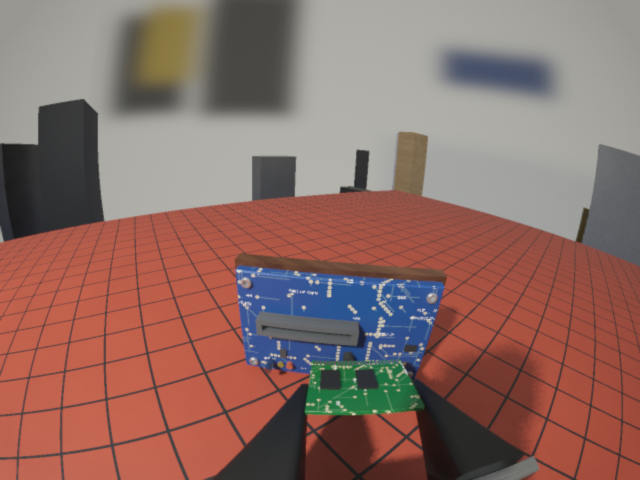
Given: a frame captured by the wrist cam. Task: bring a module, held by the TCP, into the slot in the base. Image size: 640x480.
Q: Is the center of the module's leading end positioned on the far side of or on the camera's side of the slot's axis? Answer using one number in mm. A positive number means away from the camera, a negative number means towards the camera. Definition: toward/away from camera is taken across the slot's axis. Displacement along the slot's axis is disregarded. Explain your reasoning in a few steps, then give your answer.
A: Leading end at (356, 362), slot at (306, 333)
Gap along the axis ≈ 7.6 mm
Pushed straight in, it lands at (356, 351)
Its miss has a component of 13.1 px away from the camera
Scale that way ≈ 1.61 px/mm
Offset = 13.1 / 1.61 = 8.1 mm
Answer: 8.1
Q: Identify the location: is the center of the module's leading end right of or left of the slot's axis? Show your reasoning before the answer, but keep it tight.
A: Leading end at (356, 362), slot at (306, 333)
Gap along the axis ≈ 7.6 mm
Pushed straight in, it lands at (356, 351)
Its miss has a component of 51.8 px right
Scale that way ≈ 2.17 px/mm
Offset = 51.8 / 2.17 = 23.9 mm
Answer: Right
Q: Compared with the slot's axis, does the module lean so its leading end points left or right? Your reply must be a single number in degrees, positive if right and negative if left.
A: -2
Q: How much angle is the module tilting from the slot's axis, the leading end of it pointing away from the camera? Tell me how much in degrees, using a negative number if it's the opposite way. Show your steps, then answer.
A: If it were straight, the module would be seen about 45° from end-on
It's seen about 29° from end-on
Its tail end leans 45 - 29 = 16° towards the camera, so its leading end points away from the camera
Answer: 16
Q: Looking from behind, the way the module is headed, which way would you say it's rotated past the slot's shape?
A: Counterclockwise.
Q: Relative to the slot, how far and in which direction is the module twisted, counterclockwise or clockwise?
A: It's twisted 4° counterclockwise.
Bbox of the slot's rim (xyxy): [261, 325, 352, 341]
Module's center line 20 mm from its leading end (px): (361, 385)
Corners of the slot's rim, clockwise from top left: (261, 325), (352, 334), (351, 341), (262, 331)
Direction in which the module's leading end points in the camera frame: [0.04, -0.04, 1.00]
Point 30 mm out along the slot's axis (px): (295, 382)
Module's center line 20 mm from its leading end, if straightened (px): (356, 396)
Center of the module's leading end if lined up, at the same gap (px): (303, 344)
